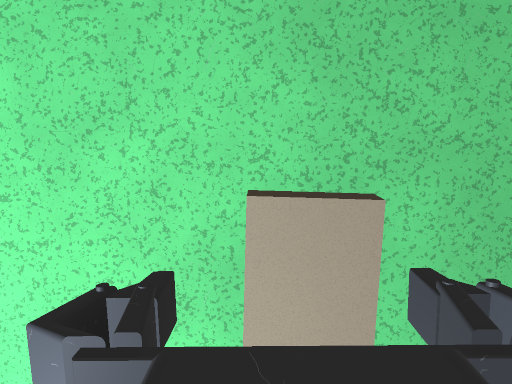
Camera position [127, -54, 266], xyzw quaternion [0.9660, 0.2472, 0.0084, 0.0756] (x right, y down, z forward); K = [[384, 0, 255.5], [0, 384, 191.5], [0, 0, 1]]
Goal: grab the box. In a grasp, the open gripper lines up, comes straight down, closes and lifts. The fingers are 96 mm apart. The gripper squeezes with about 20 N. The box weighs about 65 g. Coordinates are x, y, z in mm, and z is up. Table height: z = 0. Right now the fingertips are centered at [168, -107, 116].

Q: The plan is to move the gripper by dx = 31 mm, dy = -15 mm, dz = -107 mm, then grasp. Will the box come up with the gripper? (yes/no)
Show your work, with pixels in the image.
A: Open fingertips: [240, 271] and [378, 270]
Their height above the table: 9 mm
Way in: clear.
The fingers overlap it by 17 mm from their tips.
Width at the pads: 88 mm
Once gripped, the pads press on it head-on.
Weight: about 65 g
Center of mass: [309, 274], 2 mm horizontally from the middle of where it's gripped
The pads can hold that.
Answer: yes

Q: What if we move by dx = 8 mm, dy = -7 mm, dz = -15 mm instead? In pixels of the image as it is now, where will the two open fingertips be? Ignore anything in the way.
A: [192, 303] and [403, 301]

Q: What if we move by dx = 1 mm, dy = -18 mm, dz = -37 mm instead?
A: [177, 295] and [363, 293]
